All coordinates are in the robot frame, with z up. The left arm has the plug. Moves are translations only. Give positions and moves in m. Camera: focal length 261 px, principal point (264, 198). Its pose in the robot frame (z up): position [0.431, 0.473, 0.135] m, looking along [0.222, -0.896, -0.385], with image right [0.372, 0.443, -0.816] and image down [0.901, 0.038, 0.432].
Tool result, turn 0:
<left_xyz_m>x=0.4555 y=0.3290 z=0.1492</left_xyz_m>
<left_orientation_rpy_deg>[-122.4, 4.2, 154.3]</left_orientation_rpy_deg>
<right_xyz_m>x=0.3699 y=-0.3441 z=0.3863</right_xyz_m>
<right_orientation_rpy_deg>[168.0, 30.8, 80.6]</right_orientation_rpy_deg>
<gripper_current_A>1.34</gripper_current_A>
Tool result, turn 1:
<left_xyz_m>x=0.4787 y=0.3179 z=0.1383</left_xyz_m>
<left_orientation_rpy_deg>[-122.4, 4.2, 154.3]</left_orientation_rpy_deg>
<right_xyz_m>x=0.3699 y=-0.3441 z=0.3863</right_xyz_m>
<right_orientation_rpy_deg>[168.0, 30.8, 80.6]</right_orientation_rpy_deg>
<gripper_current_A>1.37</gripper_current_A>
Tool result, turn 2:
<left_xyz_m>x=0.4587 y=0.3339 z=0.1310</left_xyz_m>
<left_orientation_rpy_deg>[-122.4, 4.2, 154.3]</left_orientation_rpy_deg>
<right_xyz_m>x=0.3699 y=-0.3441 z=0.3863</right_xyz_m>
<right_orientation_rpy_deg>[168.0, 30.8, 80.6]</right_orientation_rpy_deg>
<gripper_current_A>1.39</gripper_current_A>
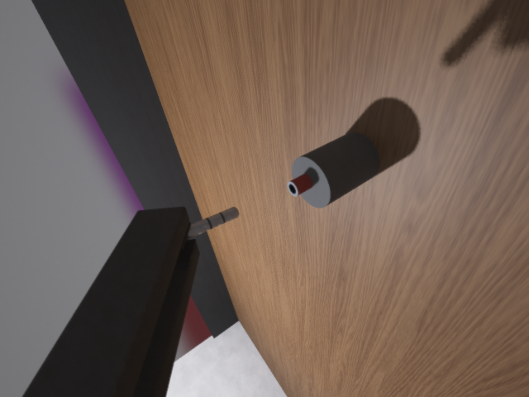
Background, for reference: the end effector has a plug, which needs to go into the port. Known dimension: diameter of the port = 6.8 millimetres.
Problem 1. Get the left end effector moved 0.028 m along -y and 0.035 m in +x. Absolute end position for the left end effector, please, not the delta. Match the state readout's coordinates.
x=0.4937 y=0.3059 z=0.1310
